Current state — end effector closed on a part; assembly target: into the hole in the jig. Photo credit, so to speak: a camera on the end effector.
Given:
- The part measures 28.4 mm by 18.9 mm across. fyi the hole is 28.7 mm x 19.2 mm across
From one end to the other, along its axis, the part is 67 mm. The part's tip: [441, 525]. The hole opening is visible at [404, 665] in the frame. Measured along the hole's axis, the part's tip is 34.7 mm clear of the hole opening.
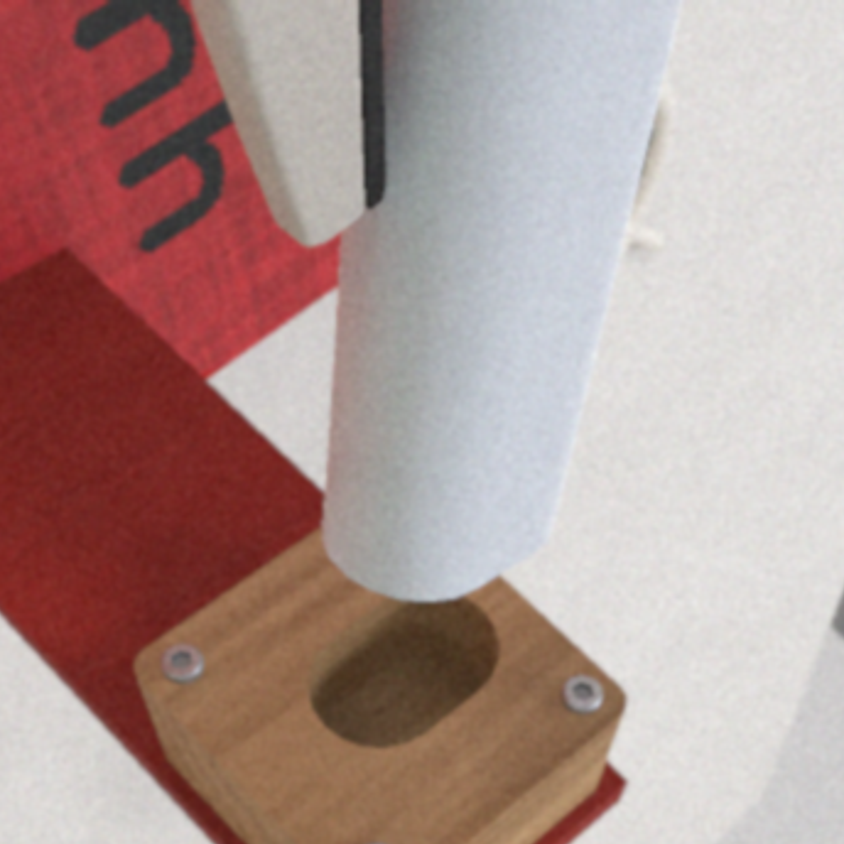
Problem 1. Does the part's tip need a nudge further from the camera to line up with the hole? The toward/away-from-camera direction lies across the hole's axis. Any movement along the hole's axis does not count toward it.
Yes
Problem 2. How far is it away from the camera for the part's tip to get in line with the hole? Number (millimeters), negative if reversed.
3.4
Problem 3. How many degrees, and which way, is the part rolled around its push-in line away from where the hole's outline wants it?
3° counterclockwise.
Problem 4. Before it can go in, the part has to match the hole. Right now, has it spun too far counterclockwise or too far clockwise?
counterclockwise
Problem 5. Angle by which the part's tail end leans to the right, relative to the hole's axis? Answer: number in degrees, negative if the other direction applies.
5
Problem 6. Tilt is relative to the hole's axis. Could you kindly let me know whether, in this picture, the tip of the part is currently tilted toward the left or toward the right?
The tip is tilted toward the left.
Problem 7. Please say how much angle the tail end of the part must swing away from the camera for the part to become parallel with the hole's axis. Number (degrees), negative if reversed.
-15
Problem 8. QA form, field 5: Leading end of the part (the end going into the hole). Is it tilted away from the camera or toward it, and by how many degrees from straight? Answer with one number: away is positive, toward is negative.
-15°
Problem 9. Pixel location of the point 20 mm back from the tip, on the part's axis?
[468, 353]
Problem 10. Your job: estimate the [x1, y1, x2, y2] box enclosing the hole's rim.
[308, 587, 499, 748]
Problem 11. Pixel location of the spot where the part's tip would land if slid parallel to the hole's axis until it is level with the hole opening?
[430, 688]
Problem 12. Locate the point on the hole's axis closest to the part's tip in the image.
[409, 497]
